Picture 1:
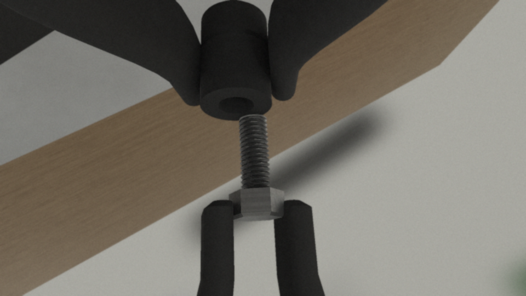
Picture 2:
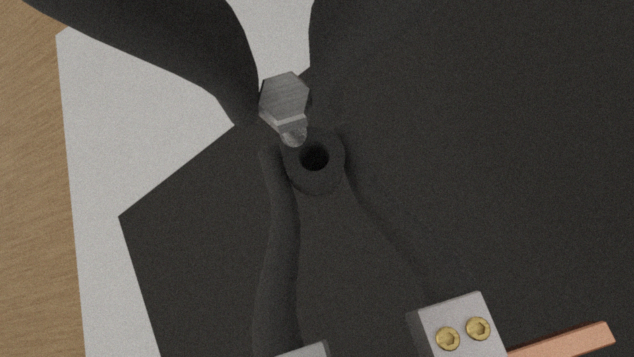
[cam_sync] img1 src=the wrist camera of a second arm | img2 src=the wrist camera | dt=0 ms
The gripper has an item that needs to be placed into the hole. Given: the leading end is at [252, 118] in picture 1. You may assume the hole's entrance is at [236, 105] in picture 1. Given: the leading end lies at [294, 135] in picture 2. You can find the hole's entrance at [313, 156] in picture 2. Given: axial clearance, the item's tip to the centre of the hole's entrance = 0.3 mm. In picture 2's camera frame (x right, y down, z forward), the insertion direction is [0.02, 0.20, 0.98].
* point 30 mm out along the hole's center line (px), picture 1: [239, 223]
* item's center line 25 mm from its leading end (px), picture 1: [257, 208]
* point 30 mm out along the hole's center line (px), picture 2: [310, 123]
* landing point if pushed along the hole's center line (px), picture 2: [294, 135]
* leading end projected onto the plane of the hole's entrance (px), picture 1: [252, 117]
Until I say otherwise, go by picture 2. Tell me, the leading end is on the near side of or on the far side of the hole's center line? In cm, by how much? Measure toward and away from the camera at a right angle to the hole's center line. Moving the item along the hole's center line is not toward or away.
far side, 0.73 cm
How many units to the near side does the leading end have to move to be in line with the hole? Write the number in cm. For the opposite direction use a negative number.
0.73
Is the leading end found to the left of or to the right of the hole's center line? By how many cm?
left, 0.48 cm
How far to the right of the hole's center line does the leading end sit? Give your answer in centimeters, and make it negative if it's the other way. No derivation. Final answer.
-0.48
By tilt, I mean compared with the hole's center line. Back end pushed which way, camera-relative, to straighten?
Toward the camera.
